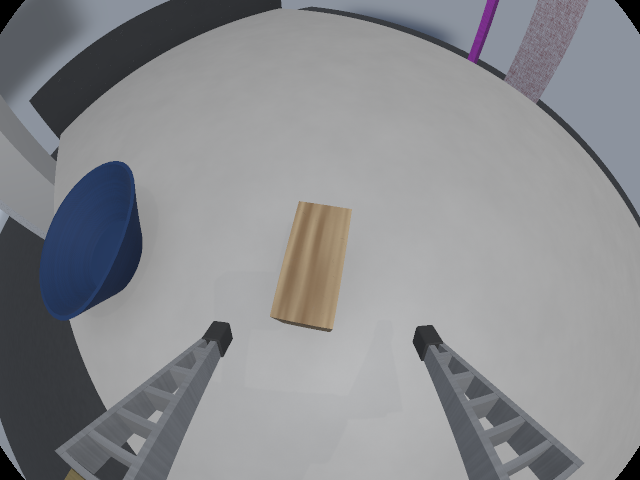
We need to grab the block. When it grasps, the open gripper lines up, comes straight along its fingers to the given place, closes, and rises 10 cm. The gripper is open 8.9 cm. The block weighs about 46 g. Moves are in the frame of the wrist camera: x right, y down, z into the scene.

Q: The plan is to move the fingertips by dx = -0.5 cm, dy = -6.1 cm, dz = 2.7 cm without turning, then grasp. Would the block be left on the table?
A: No
